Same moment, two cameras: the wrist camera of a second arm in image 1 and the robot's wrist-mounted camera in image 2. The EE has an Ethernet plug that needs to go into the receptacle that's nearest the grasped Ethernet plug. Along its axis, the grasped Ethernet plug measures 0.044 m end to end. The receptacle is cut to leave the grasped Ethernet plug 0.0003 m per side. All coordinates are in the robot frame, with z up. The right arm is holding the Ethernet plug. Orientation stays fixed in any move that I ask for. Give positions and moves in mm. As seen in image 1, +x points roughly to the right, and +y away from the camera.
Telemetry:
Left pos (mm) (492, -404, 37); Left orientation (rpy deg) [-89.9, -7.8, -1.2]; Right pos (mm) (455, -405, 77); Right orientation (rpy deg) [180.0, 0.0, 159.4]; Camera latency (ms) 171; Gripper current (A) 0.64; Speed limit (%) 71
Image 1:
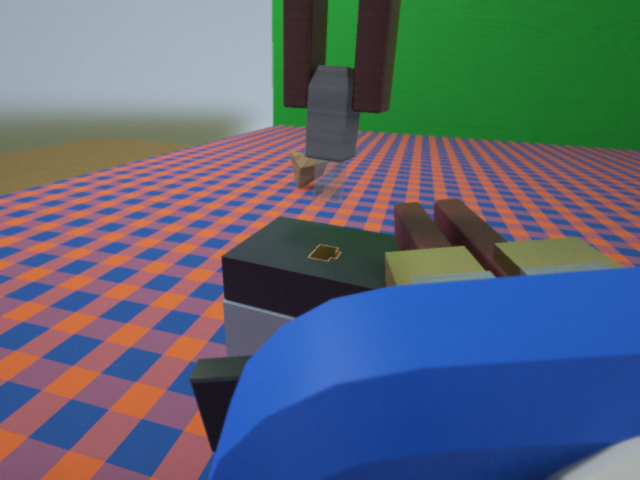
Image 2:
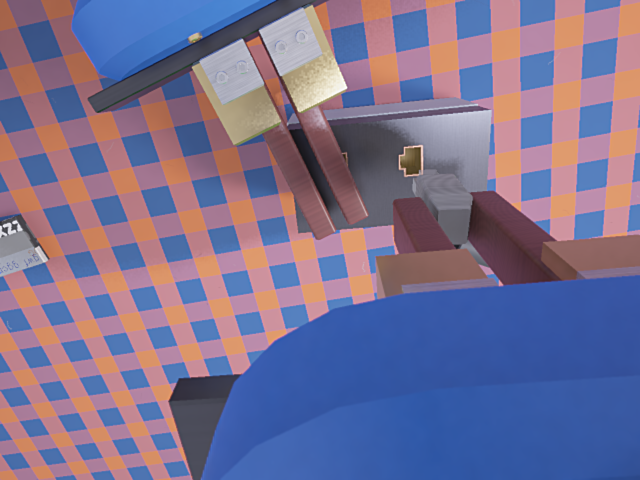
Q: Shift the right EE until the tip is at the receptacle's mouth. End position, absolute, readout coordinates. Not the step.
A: (455, -410, 57)
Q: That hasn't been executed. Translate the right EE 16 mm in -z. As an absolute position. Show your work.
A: Now at (455, -405, 77)
Move by (0, 0, -16)
x: 455 + 0 = 455
y: -405 + 0 = -405
z: 77 - 16 = 61
Answer: (455, -405, 61)
